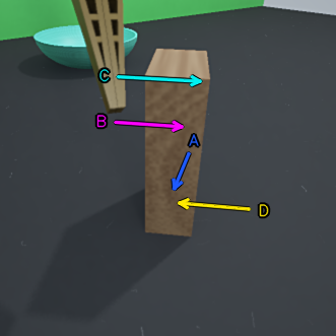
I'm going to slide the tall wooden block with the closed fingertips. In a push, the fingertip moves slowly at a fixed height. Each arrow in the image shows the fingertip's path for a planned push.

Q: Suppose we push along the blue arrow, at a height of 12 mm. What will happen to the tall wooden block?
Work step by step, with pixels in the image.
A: The push goes from (188, 153) to (174, 188).
In the image, it goes mostly down.
The center of mass is at (174, 145). Projected to the push's height, it's at (171, 195).
The push's line passes through the center of mass.
Pushing down, through the center of mass, slides it with almost no turn.
Answer: It slides along with almost no turn.
